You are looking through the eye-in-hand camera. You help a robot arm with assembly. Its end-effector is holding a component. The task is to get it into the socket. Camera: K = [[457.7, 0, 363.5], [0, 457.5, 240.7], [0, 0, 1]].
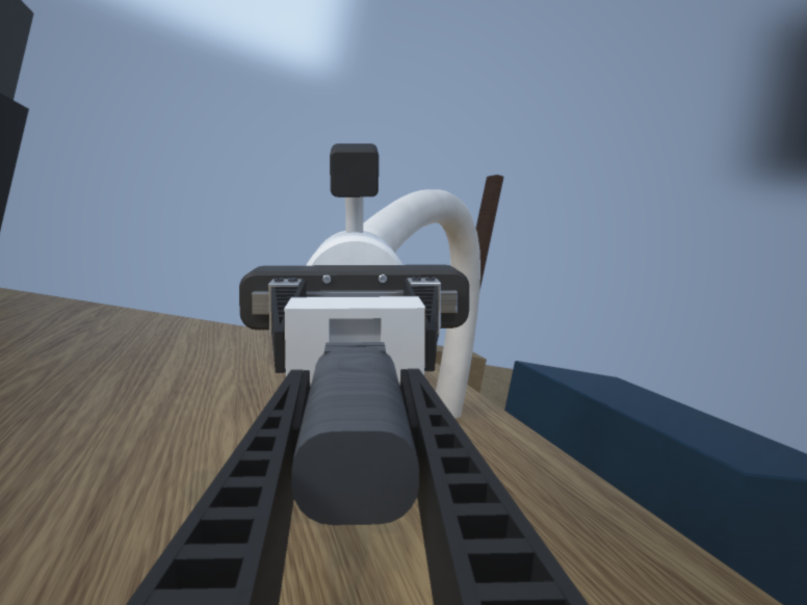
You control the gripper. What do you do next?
It's lined up and straight, so push it straight in.
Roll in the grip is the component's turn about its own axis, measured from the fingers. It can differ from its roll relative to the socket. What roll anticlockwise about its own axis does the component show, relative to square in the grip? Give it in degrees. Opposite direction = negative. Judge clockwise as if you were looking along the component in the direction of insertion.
0
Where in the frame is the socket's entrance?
x=355, y=344
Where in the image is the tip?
x=355, y=369
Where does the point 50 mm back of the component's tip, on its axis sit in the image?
x=355, y=453
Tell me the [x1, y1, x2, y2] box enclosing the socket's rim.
[328, 318, 381, 370]
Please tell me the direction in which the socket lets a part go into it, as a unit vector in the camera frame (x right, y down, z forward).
[-0.02, -0.09, 1.00]
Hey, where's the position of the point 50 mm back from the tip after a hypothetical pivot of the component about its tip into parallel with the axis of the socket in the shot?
x=355, y=453
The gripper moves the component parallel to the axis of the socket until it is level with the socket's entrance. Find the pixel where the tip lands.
x=355, y=342
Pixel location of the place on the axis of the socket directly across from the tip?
x=355, y=371
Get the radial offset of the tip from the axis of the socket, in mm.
0.5 mm
